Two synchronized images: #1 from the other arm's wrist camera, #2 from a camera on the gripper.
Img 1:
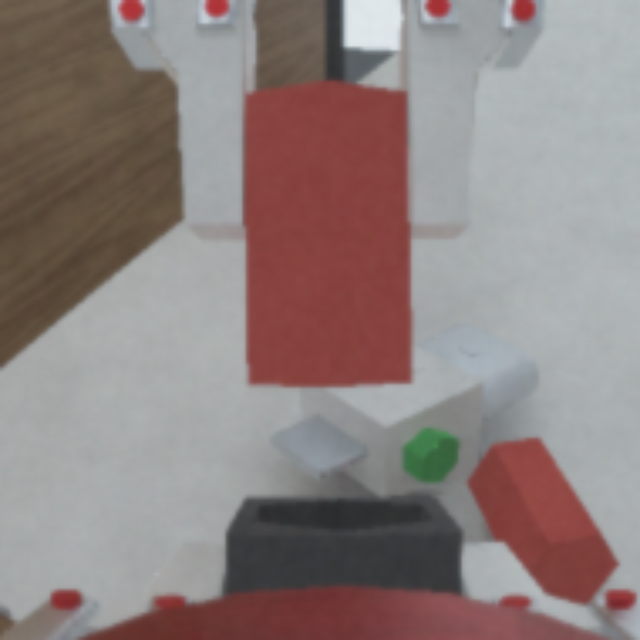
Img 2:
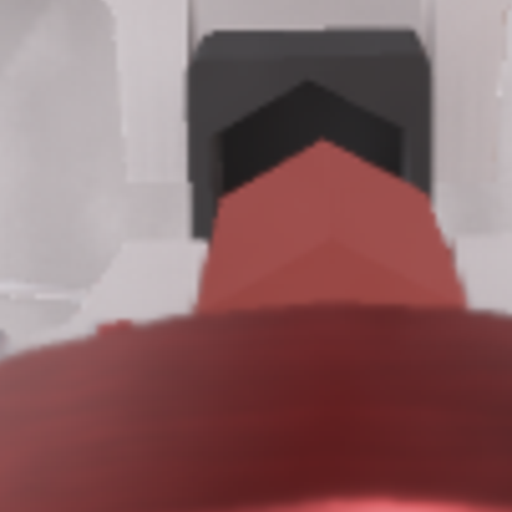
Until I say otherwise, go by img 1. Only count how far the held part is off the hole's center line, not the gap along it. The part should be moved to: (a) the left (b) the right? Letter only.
b
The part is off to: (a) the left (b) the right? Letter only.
a
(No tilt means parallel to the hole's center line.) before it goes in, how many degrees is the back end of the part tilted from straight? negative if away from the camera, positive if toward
+2°
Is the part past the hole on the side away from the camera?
Yes
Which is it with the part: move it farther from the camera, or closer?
Move it closer to the camera, 3 mm.
